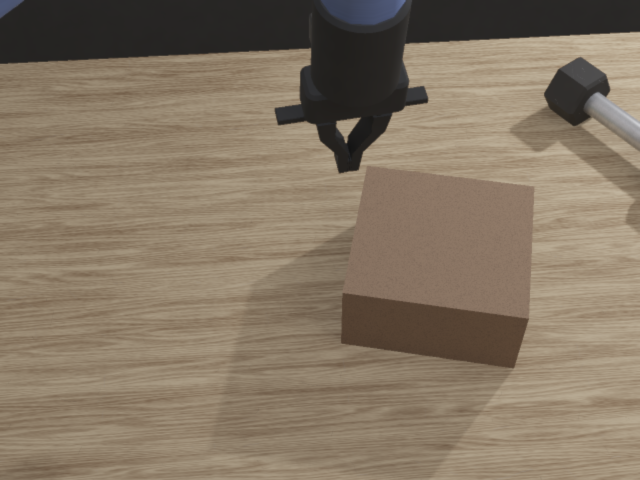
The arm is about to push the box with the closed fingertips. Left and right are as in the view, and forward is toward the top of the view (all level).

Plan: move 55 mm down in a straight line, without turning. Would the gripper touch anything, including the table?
No.
